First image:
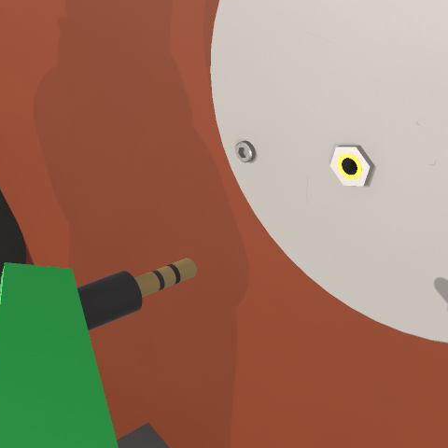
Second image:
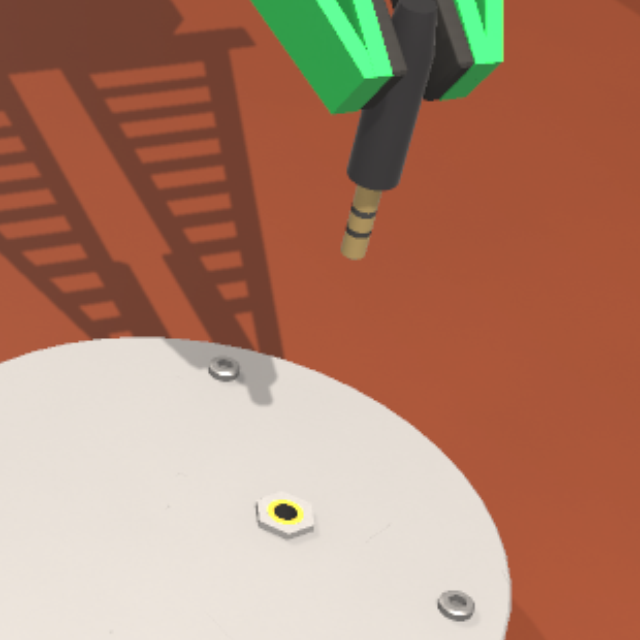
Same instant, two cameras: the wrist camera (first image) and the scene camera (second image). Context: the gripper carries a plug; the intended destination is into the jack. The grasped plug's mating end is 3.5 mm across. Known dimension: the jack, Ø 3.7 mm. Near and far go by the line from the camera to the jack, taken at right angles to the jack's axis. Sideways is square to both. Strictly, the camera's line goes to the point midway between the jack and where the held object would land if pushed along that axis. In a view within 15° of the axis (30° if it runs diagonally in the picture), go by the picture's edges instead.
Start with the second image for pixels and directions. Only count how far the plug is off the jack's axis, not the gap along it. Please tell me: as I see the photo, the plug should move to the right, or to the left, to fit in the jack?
To the left
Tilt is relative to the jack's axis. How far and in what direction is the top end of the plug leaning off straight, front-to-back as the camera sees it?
3° toward the camera
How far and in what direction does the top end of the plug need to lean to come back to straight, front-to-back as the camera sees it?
3° away from the camera
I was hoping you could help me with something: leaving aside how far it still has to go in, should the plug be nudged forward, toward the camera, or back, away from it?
forward
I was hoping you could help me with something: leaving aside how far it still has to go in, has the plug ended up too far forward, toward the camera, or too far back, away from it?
back
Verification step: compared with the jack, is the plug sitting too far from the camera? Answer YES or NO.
YES
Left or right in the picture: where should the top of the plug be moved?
Left
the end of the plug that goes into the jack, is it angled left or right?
left
